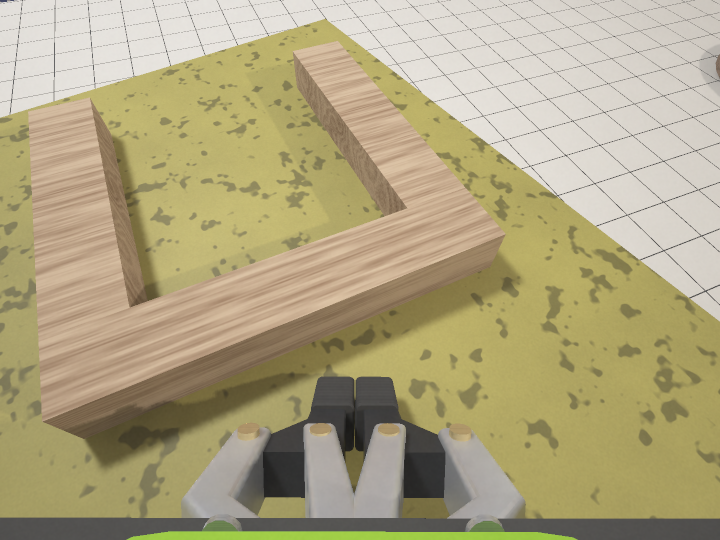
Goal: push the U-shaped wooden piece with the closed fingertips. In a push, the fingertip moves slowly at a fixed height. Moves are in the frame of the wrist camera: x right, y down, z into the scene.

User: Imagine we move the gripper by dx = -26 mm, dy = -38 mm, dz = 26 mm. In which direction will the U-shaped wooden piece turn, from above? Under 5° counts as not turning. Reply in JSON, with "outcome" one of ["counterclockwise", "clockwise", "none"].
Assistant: {"outcome": "none"}

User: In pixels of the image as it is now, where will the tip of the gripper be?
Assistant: (283, 266)

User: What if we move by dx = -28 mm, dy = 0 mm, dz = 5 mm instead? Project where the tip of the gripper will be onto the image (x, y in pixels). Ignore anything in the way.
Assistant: (264, 392)
